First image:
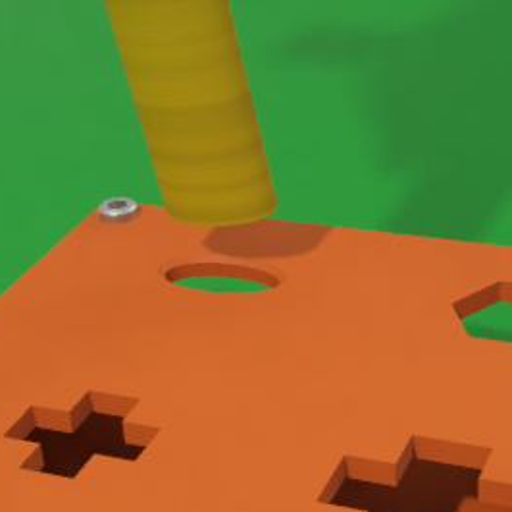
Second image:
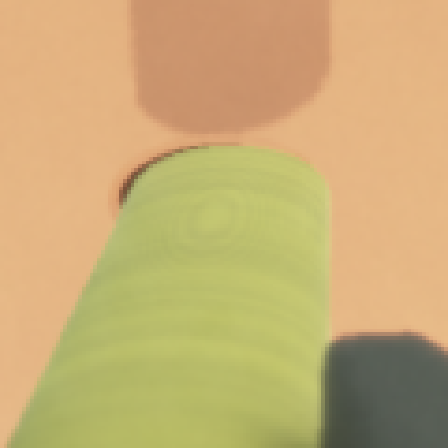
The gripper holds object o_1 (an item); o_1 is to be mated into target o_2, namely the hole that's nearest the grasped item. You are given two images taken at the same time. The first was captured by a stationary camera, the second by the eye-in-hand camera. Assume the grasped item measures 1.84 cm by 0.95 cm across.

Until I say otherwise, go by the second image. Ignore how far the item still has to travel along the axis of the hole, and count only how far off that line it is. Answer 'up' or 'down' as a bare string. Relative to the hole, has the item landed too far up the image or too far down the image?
up
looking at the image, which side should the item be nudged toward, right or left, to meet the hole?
left
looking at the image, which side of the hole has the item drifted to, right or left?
right
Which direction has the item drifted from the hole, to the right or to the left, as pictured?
It has drifted to the right.
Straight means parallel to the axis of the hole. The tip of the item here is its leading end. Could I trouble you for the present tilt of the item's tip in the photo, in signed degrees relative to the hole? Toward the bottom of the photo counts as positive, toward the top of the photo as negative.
-8.6°
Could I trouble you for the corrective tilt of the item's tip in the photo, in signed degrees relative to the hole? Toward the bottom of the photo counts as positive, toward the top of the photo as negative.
+8.6°
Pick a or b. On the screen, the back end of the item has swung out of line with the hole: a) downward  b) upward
a
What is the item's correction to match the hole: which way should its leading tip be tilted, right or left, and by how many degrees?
Left, 6.1 degrees
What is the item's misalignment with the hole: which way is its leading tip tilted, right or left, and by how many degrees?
Right, 6.1 degrees
